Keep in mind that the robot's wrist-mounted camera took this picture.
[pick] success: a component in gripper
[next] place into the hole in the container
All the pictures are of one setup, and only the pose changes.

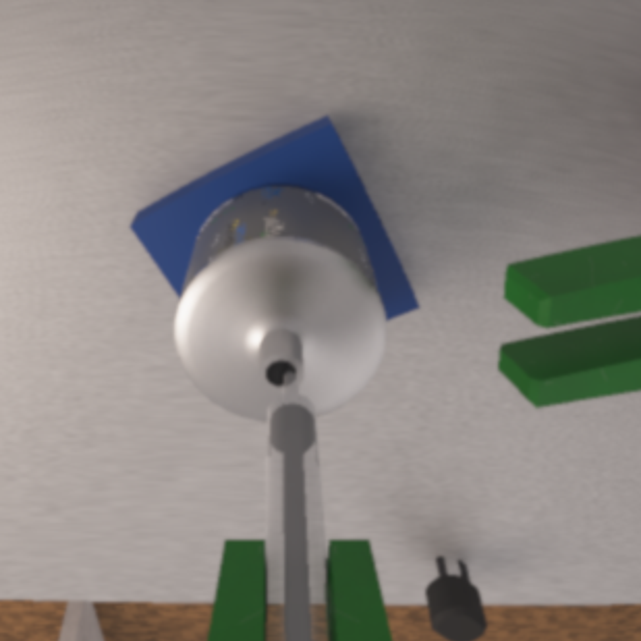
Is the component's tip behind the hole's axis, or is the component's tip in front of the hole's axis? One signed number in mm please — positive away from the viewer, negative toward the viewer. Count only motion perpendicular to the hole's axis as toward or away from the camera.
-0.4
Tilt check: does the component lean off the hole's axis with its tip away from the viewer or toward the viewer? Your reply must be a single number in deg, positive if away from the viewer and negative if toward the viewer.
0
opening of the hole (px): (281, 373)
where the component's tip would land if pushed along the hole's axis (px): (290, 372)

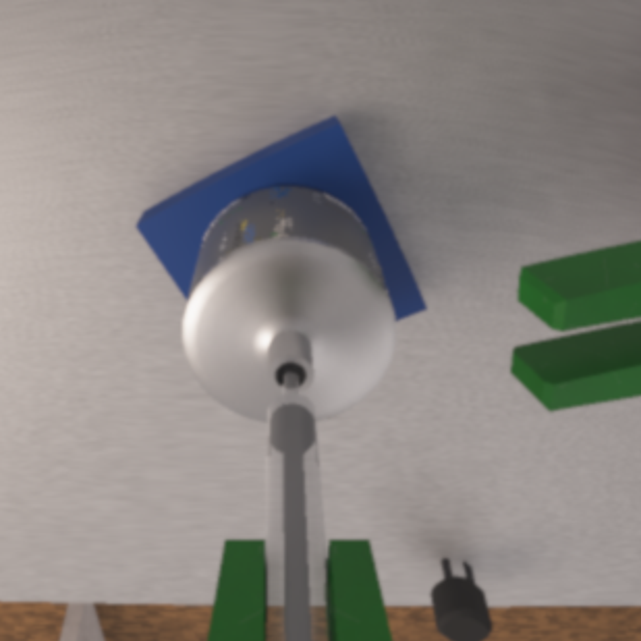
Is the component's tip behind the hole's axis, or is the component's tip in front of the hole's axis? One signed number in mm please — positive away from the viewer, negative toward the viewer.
0.0
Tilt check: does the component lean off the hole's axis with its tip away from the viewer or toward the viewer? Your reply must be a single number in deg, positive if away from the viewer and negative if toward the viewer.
0
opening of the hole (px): (290, 375)
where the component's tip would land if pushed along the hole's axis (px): (290, 375)

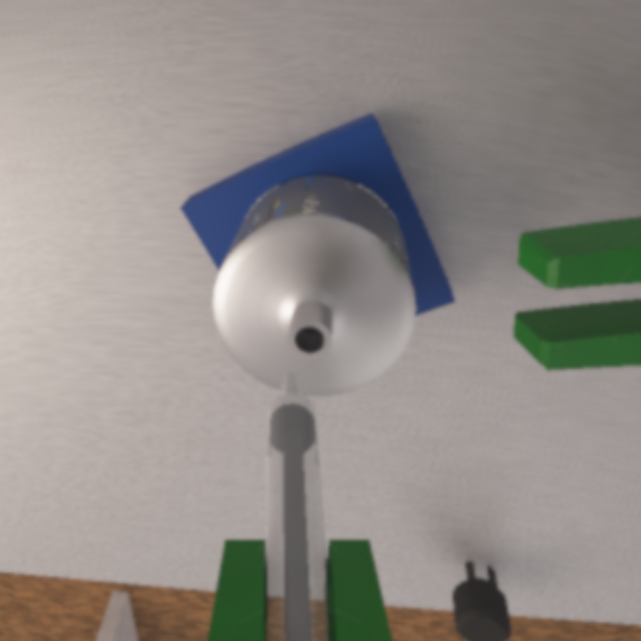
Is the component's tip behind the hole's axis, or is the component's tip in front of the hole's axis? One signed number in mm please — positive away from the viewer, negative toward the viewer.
3.5
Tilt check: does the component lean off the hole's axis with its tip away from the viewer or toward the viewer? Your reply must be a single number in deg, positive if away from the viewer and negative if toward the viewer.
-2
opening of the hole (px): (309, 340)
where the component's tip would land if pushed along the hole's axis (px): (295, 349)

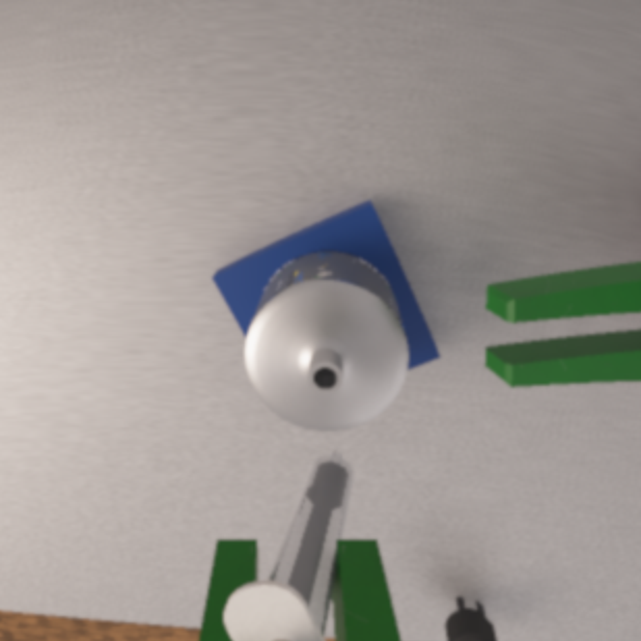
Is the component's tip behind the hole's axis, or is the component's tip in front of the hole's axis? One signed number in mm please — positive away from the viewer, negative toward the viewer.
0.5
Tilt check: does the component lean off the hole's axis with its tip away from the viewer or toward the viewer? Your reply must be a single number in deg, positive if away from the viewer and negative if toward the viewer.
10
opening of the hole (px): (325, 378)
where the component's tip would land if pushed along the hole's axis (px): (337, 380)

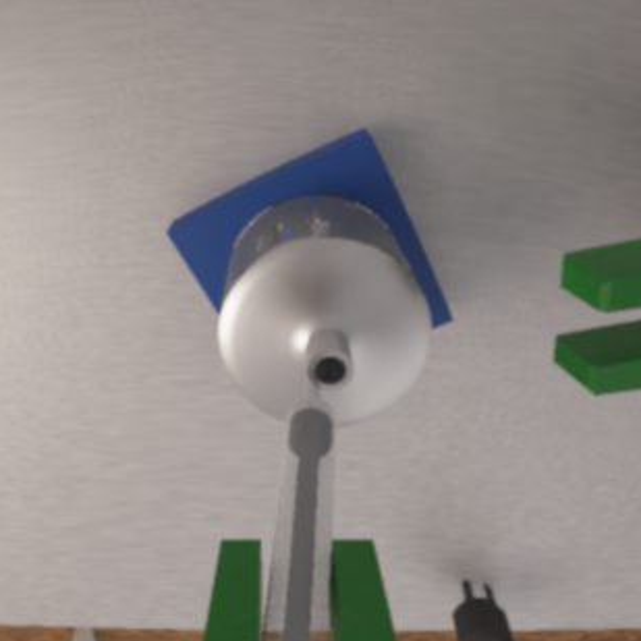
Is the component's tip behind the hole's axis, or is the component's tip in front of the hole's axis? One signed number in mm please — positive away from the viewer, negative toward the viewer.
2.6
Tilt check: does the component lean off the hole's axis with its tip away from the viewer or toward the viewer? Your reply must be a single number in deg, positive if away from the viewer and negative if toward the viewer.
-2
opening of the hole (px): (330, 370)
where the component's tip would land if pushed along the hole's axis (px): (313, 381)

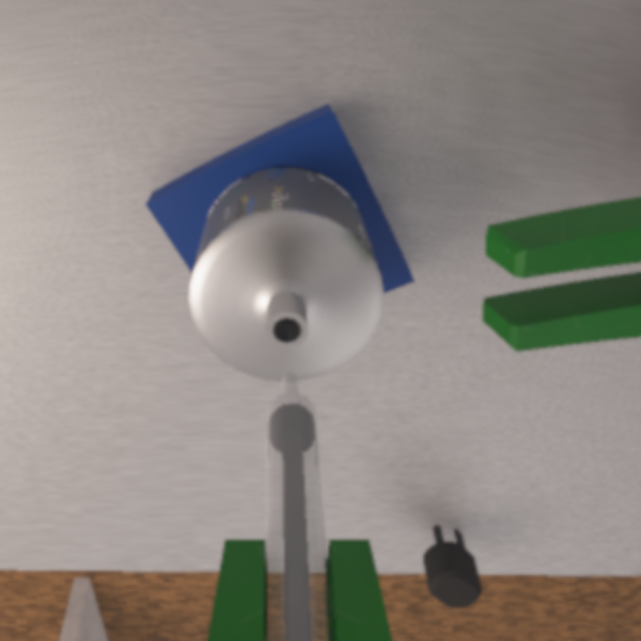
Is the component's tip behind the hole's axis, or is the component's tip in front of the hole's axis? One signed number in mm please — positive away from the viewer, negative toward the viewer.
-0.1
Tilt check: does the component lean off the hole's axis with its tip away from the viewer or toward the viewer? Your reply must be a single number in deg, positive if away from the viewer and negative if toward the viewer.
0
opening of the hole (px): (287, 330)
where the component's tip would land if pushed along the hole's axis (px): (288, 330)
